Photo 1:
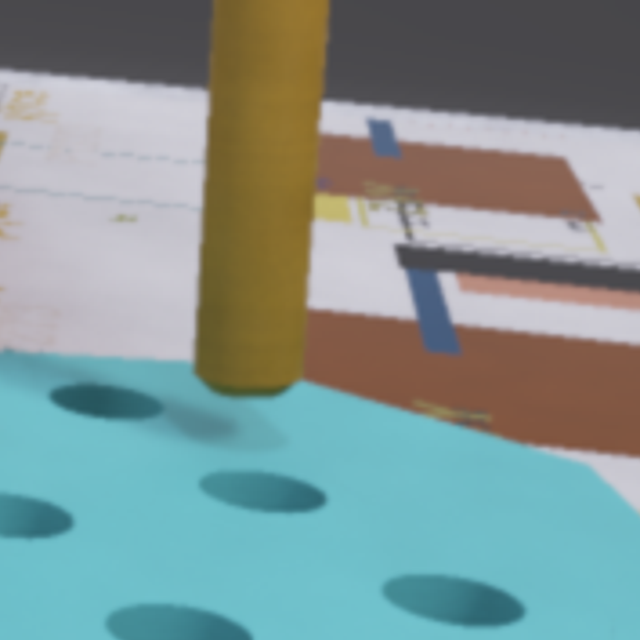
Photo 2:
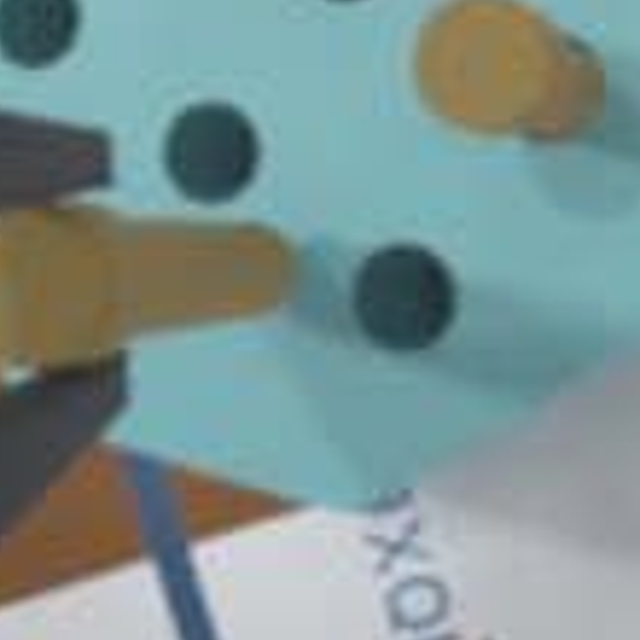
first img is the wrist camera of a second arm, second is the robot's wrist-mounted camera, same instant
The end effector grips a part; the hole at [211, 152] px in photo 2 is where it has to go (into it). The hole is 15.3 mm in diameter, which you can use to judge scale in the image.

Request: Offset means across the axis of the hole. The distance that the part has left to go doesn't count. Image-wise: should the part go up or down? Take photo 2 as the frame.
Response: Up
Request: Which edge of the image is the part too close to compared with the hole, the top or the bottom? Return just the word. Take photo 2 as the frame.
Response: bottom
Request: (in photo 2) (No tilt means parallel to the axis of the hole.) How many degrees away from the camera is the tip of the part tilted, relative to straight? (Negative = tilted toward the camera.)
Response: 5°
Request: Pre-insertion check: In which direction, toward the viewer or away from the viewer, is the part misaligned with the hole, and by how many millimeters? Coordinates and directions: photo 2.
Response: Toward the viewer, 9.6 mm
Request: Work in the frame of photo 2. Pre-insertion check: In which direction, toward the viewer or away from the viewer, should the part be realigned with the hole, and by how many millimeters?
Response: Away from the viewer, 9.6 mm
